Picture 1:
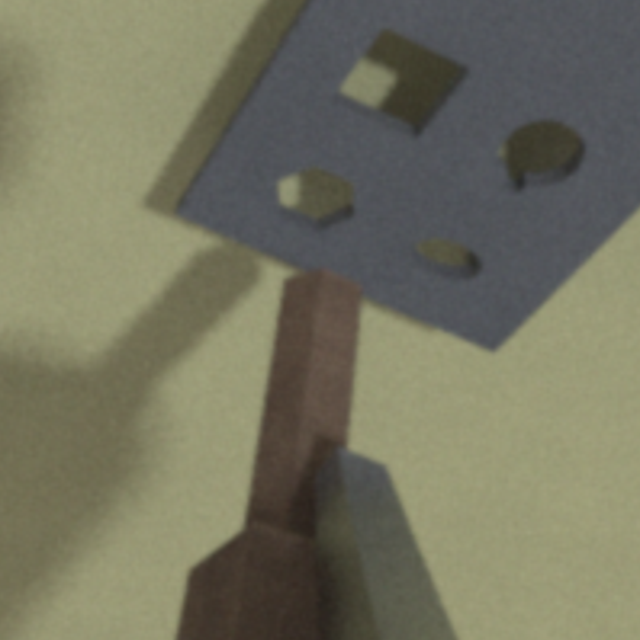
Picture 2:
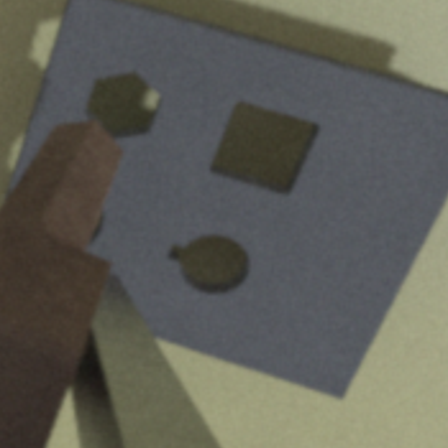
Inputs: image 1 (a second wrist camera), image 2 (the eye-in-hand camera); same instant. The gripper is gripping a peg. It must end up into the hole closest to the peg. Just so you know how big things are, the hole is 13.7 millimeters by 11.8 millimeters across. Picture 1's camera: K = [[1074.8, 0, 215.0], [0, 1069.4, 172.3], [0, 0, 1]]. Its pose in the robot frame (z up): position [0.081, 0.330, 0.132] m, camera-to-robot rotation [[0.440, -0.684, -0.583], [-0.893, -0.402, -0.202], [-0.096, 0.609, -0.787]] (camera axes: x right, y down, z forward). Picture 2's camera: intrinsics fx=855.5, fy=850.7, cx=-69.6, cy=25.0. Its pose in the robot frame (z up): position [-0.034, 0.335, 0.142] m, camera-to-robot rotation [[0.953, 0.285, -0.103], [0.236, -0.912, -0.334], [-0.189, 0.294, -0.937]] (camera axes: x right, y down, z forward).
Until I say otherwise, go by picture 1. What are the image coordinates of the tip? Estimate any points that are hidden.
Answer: (322, 295)
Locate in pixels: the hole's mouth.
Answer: (315, 200)
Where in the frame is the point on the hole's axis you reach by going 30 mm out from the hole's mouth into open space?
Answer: (310, 339)
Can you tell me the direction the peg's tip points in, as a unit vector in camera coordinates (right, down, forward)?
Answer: [0.17, -0.72, 0.67]
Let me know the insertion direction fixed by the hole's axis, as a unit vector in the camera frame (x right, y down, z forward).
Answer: [0.10, -0.61, 0.79]
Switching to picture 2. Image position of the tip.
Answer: (82, 155)
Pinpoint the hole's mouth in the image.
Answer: (122, 106)
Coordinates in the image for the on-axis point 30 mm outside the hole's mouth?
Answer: (126, 187)
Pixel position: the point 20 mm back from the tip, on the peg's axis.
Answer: (54, 209)
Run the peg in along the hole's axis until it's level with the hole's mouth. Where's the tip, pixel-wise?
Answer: (84, 120)
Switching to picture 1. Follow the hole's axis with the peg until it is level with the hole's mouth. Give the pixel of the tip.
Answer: (324, 233)
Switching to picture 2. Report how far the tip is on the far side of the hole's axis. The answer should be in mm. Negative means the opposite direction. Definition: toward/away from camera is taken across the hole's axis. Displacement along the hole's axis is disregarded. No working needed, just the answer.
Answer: 3
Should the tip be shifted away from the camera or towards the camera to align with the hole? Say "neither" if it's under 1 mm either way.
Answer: Towards
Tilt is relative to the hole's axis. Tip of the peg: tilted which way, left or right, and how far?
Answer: 10° to the right
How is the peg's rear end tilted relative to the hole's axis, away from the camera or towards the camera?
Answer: Towards
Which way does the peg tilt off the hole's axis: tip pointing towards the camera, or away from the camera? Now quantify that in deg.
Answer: Away, 3 degrees
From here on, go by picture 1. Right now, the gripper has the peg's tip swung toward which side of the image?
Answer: Right
